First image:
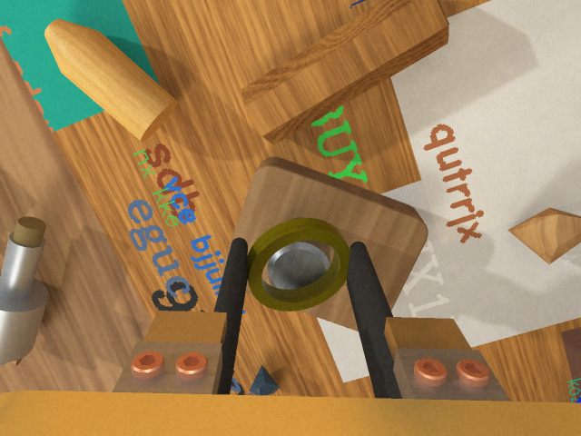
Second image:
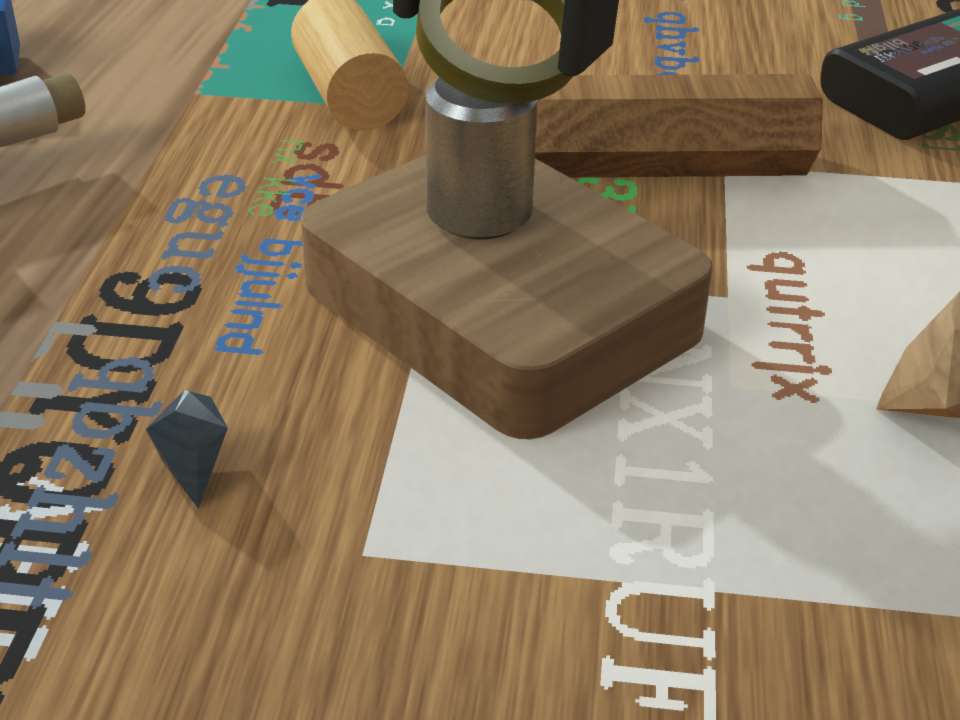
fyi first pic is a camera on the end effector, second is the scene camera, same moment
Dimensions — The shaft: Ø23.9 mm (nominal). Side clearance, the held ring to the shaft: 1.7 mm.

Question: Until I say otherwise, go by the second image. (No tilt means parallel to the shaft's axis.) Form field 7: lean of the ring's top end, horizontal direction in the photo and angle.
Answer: Right, 8.0°
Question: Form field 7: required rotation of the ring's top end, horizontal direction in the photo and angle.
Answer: Left, 8.0°
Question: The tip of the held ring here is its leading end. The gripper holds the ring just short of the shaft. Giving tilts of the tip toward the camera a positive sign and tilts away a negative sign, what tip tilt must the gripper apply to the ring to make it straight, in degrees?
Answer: +22.7°
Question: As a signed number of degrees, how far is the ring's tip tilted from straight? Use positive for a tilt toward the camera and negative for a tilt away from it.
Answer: -22.7°
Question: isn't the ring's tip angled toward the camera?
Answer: no
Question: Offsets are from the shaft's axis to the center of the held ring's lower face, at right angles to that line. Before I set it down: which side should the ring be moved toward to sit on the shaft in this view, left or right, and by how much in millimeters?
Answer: Left, 3.5 millimeters
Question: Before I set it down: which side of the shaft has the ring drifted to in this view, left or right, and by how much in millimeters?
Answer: Right, 3.5 millimeters
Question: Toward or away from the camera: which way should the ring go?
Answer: Toward the camera
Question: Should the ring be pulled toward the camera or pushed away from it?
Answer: pulled
